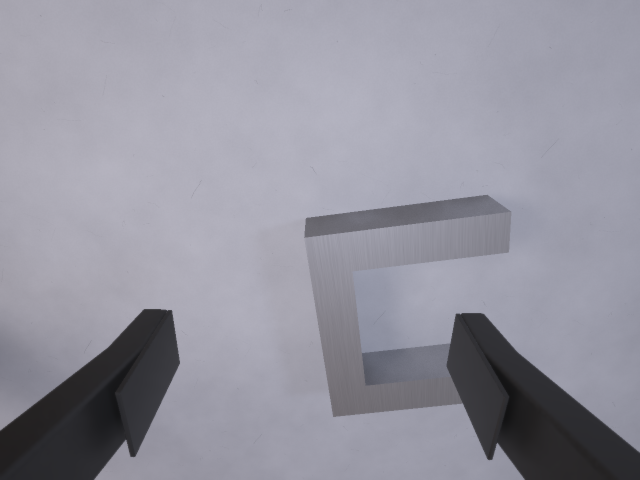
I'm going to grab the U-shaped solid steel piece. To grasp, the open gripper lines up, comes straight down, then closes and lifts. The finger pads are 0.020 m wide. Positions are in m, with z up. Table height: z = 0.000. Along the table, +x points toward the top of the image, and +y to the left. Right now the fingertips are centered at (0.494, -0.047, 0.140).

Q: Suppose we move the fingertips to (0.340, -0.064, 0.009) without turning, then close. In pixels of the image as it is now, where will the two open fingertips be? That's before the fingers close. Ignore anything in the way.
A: (282, 397) and (392, 398)

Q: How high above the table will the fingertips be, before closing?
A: 0.009 m

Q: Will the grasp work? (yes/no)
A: no

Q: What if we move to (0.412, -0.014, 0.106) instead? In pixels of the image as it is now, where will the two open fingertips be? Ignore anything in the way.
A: (154, 436) and (334, 438)

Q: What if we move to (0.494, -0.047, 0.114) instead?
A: (200, 293) and (428, 296)

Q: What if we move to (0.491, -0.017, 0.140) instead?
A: (79, 345) and (352, 348)

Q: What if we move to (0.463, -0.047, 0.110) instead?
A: (212, 354) and (417, 356)

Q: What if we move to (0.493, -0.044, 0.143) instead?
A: (162, 345) and (441, 348)

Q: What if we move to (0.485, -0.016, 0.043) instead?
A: (180, 241) and (335, 243)

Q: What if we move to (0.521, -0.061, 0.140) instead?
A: (210, 257) and (510, 262)

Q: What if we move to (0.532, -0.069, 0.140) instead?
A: (236, 222) and (546, 227)
